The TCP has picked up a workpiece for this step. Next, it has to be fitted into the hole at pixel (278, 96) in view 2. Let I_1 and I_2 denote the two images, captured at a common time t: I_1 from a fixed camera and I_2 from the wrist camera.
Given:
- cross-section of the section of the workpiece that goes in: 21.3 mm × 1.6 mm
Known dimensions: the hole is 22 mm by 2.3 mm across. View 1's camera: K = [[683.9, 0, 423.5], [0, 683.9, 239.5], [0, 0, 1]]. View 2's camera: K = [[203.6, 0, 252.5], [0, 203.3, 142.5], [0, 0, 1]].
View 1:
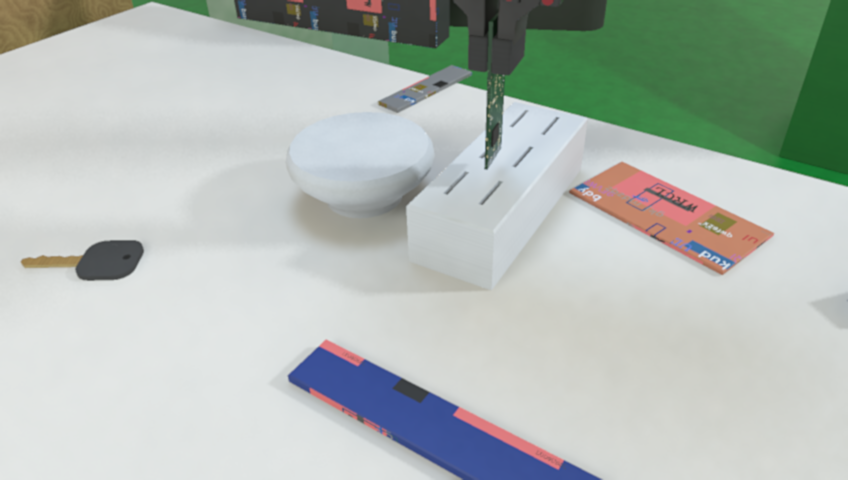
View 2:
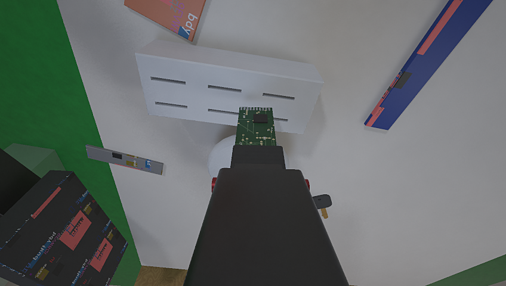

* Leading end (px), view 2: [255, 108]
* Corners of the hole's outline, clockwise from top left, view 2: [263, 92], [295, 97], [294, 100], [262, 95]
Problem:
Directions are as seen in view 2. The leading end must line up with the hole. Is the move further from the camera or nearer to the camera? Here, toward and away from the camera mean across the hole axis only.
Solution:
Nearer
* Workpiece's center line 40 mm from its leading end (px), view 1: [496, 79]
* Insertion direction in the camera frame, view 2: [0.01, -0.65, 0.76]
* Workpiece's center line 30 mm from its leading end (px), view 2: [255, 136]
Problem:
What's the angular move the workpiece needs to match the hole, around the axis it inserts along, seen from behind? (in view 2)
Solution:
7.4 degrees clockwise
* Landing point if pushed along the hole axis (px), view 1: [492, 174]
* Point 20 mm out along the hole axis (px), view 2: [281, 112]
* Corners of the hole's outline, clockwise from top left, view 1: [498, 180], [503, 181], [482, 205], [477, 203]
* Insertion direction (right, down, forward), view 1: [0.03, 0.79, 0.61]
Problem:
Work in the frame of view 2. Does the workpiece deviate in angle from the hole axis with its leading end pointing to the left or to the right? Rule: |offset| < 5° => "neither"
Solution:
neither
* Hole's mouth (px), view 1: [490, 192]
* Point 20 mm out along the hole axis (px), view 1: [492, 154]
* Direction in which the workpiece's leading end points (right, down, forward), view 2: [0.01, -0.65, 0.76]
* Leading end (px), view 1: [493, 158]
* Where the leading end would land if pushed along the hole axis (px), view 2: [255, 101]
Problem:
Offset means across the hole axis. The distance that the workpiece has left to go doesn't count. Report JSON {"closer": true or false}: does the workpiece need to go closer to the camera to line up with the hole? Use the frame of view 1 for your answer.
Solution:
{"closer": true}
